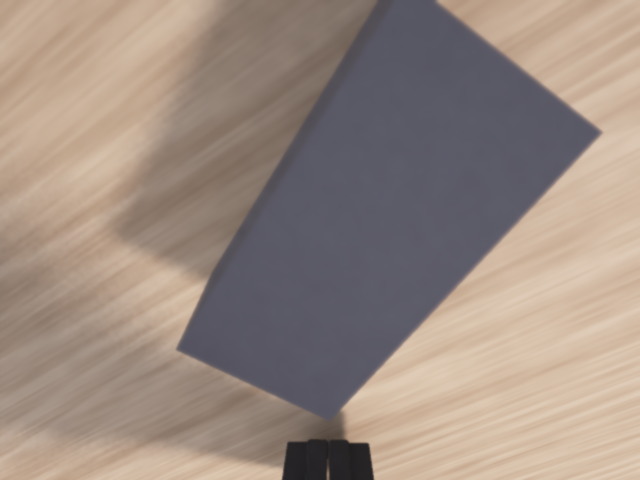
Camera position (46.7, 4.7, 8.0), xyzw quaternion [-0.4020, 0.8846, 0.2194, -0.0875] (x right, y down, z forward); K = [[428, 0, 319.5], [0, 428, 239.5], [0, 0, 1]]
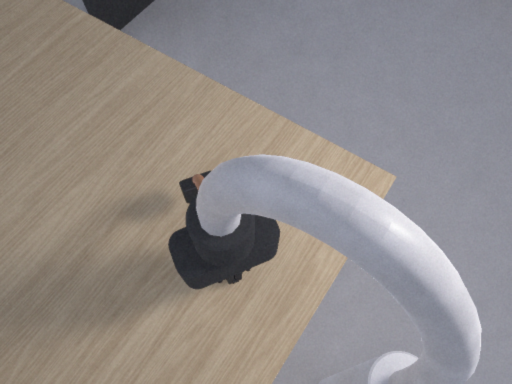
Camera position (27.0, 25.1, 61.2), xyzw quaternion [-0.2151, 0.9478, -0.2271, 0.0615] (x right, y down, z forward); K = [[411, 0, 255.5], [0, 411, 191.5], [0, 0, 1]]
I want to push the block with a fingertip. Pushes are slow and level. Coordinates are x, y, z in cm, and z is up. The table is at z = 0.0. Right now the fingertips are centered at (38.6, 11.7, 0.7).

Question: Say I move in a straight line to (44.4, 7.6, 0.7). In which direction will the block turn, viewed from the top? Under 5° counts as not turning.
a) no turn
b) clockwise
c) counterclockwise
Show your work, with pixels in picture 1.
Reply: The push goes from (328, 469) to (292, 230).
In picture 1, it goes mostly up.
The center of mass is at (354, 221). Projected to the push's height, it's at (353, 209).
The push's line passes left of the center of mass.
Pushing up, left of the center of mass, turns it clockwise.
Answer: b
